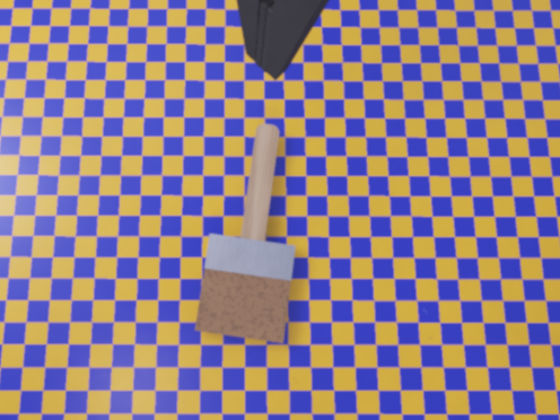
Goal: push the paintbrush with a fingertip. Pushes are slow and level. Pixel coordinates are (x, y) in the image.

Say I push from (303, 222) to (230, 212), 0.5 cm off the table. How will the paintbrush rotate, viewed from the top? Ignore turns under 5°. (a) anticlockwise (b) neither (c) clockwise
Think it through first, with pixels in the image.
In the image, it goes mostly left.
The center of mass is at (250, 252).
The push's line passes above the center of mass.
Pushing left, above the center of mass, turns it counterclockwise.
Answer: a
